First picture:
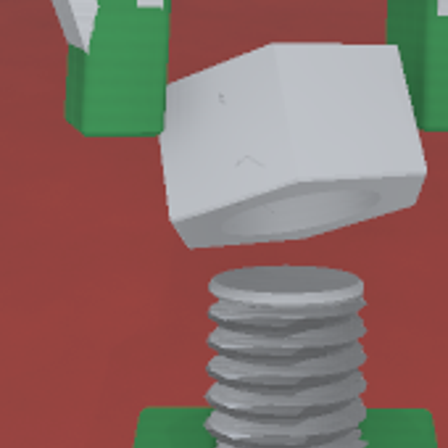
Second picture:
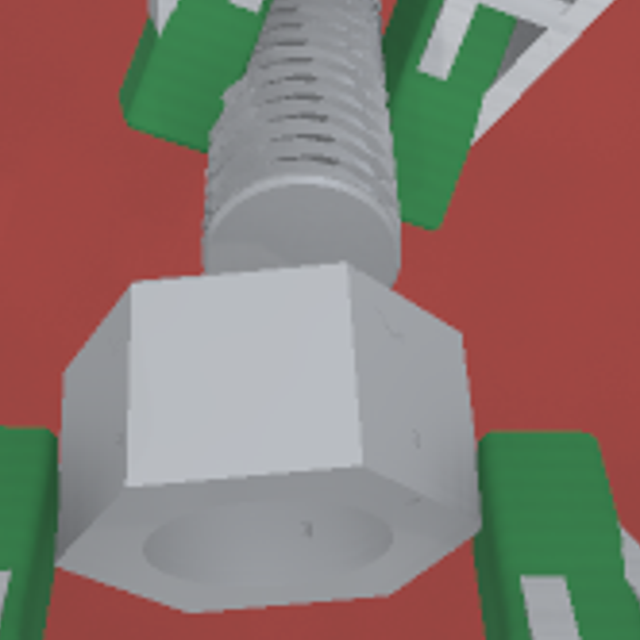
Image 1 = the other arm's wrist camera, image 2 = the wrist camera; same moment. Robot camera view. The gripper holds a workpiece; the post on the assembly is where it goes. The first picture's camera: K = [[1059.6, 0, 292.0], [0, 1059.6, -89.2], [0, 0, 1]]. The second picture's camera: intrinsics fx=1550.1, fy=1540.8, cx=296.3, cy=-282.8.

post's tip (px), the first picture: (286, 278)
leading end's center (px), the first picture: (301, 213)
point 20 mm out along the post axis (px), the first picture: (288, 74)
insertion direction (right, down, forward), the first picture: [-0.01, 0.99, -0.15]
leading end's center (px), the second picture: (261, 348)
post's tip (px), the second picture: (302, 259)
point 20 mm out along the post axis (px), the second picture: (304, 477)
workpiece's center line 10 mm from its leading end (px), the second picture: (266, 490)
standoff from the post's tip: 6 mm
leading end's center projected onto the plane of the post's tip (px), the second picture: (263, 292)
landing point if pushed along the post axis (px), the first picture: (301, 270)
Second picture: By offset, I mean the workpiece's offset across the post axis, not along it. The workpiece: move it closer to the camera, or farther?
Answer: Closer
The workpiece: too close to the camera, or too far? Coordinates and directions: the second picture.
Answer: Too far
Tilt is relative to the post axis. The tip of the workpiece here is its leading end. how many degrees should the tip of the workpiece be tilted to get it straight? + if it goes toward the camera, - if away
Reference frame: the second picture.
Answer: -21°
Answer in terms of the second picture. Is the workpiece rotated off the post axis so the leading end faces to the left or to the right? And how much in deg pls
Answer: 3 degrees left
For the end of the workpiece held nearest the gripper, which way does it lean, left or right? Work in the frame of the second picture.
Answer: right
